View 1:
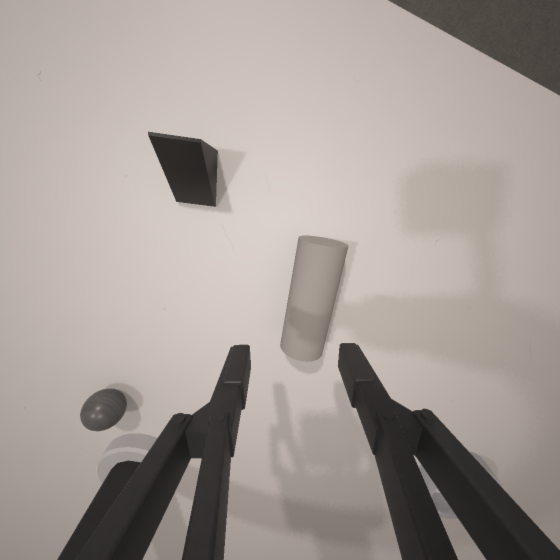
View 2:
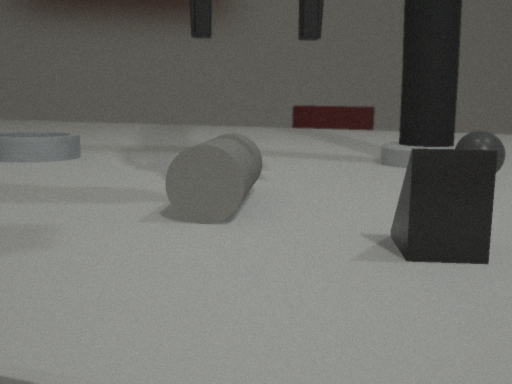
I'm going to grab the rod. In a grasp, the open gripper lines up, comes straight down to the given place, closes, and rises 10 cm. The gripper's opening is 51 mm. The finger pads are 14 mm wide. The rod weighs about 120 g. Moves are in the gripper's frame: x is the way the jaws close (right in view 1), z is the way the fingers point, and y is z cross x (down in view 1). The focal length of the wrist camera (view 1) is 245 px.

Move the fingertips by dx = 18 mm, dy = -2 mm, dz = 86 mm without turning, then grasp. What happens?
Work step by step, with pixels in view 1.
Open fingertips: [280, 294] and [336, 293]
Their height above the table: 13 mm
Way in: clear.
The fingers overlap it by 28 mm from their tips.
Width at the pads: 42 mm
Once gripped, the pads press on it about 10° from head-on.
Weight: about 120 g
Center of mass: [311, 298], 1 mm horizontally from the middle of where it's gripped
The pads can hold that.
Answer: It's held firmly, and lifts cleanly.

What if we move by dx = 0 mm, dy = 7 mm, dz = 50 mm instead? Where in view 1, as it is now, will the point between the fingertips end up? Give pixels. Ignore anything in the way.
[290, 323]

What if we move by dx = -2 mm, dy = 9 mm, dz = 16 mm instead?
[289, 352]

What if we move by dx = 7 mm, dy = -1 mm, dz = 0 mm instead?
[307, 354]

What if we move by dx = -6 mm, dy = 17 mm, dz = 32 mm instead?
[283, 347]

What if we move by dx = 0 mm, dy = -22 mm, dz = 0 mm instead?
[294, 322]

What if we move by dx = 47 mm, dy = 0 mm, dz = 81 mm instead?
[341, 297]

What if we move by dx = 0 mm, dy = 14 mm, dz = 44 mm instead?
[290, 335]

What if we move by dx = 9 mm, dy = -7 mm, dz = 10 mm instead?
[308, 335]
